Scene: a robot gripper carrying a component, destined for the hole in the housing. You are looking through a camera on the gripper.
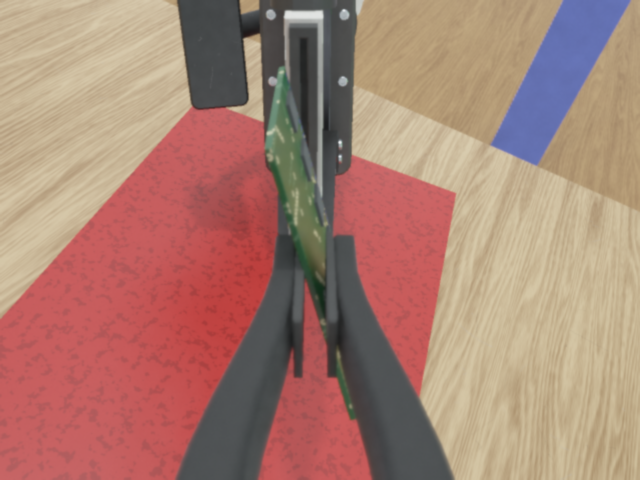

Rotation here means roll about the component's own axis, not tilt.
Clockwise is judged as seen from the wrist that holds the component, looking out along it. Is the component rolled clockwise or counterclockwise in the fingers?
counterclockwise
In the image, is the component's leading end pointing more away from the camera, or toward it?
away
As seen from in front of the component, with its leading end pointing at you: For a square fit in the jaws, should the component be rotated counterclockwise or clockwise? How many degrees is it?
counterclockwise, 15°
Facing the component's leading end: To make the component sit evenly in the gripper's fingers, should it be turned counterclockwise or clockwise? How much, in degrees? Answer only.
counterclockwise, 15°
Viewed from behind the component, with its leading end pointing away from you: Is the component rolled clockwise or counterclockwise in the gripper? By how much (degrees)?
counterclockwise, 15°
